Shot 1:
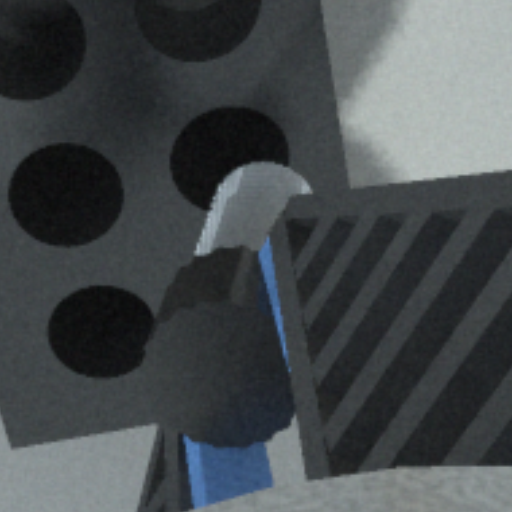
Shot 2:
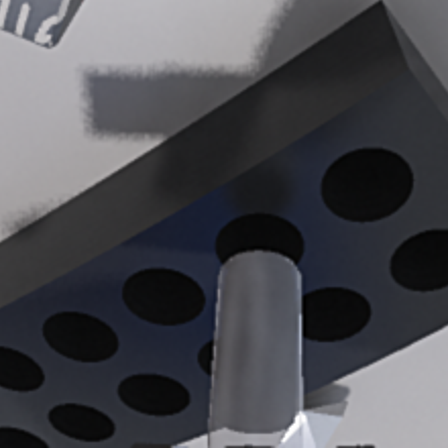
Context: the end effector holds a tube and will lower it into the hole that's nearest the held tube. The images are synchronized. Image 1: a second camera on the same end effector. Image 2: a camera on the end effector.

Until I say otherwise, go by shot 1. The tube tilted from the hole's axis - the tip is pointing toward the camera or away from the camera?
away

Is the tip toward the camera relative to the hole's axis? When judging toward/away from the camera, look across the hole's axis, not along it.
no
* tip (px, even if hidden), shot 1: x=264, y=208
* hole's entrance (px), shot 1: x=229, y=161
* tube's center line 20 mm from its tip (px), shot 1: x=248, y=275
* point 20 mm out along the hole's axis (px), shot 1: x=244, y=238
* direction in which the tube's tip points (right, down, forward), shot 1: [0.27, -0.40, 0.88]
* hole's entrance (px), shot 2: x=259, y=247
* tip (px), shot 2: x=259, y=271
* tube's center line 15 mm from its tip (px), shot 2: x=257, y=361
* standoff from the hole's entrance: 9.6 mm
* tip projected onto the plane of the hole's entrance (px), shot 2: x=260, y=230
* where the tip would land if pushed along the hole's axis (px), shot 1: x=256, y=172

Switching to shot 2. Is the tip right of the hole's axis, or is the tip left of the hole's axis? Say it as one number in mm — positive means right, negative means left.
0.0

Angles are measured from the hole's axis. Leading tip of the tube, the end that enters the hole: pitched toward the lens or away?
Toward the lens
